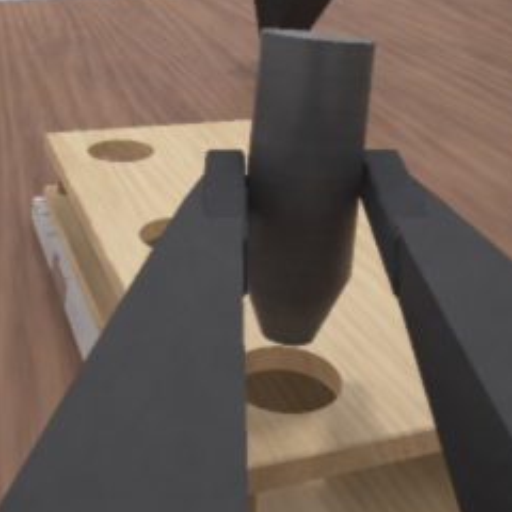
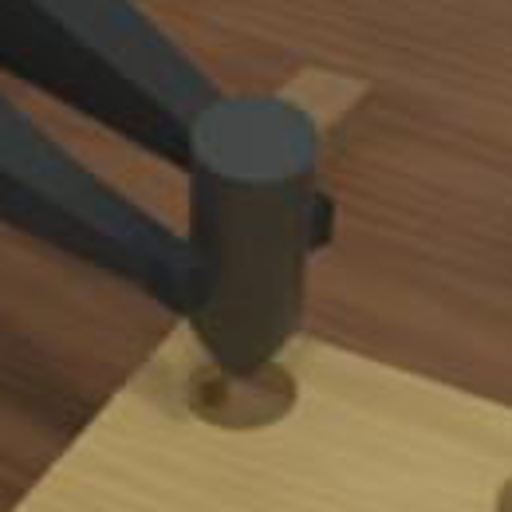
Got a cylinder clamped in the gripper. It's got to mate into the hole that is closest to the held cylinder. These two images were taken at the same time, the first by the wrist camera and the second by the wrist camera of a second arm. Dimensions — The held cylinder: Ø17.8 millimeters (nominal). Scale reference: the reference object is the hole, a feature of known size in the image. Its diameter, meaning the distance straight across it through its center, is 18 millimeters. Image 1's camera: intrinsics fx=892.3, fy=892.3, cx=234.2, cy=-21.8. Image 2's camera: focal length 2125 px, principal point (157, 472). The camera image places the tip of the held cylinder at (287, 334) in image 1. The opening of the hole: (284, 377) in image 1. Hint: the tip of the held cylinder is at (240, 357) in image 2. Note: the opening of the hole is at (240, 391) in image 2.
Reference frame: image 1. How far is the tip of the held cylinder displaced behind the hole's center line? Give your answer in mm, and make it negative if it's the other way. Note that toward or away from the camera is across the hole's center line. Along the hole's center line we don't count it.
0
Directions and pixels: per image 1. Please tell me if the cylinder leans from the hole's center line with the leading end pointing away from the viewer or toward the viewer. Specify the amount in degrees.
toward, 8°
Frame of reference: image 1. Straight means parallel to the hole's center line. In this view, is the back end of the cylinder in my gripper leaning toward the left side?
No
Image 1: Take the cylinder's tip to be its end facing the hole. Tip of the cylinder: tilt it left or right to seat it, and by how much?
Right by 2°
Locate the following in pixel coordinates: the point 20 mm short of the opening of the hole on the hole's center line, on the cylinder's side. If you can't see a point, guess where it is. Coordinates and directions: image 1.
(292, 256)
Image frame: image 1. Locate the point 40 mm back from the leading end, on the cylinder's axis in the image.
(313, 78)
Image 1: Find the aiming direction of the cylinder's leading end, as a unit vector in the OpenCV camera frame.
[-0.10, 0.99, 0.01]
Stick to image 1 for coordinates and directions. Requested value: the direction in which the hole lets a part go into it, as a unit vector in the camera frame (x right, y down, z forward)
[-0.05, 0.99, 0.14]
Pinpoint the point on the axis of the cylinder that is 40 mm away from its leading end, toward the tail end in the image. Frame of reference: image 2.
(253, 171)
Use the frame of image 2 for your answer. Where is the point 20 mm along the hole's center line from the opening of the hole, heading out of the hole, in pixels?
(240, 294)
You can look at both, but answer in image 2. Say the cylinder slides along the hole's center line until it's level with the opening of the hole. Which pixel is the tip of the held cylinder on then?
(240, 391)
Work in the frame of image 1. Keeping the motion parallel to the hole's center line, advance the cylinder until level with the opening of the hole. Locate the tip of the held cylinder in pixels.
(284, 377)
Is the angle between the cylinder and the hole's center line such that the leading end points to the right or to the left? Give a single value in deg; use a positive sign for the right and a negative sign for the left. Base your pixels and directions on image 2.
-3
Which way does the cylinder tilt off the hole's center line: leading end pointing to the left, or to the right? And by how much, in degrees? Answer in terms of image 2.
left, 3°
